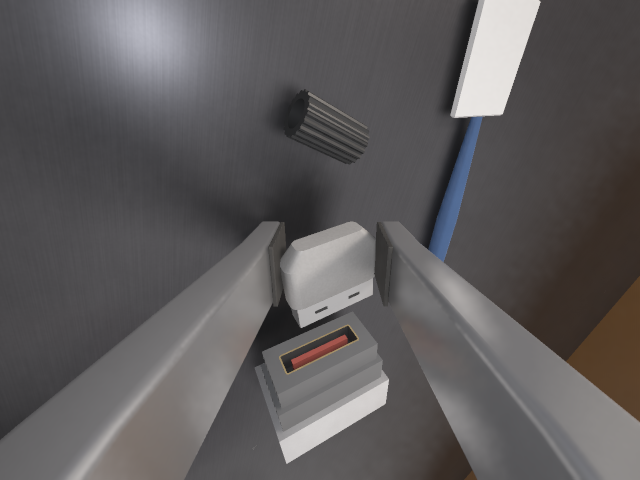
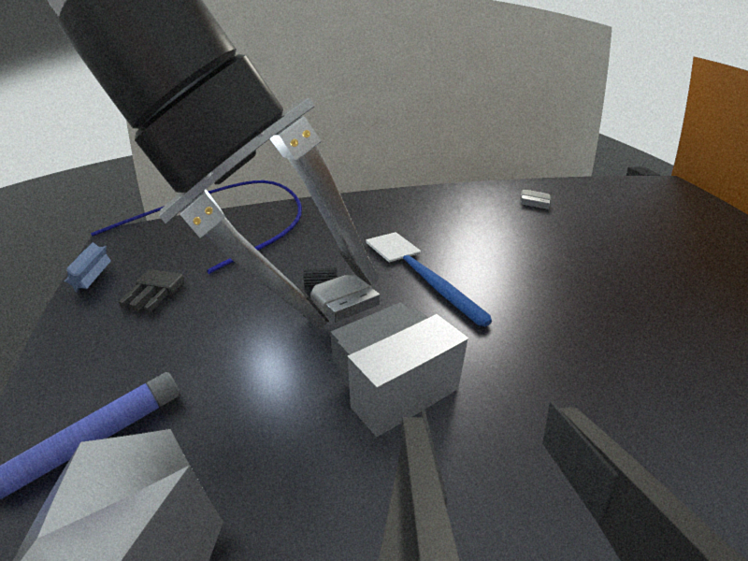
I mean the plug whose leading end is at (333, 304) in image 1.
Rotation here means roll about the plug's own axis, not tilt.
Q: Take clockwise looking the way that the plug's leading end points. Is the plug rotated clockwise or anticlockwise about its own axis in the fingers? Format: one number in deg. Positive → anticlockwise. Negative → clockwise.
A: 29
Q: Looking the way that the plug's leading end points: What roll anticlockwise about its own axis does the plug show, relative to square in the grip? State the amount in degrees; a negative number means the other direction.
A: 29
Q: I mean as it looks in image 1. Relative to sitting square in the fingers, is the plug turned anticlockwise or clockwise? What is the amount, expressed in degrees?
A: 29 degrees anticlockwise
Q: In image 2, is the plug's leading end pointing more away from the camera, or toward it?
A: toward
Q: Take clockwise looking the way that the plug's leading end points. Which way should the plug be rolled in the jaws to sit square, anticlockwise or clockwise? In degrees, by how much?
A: 29 degrees clockwise
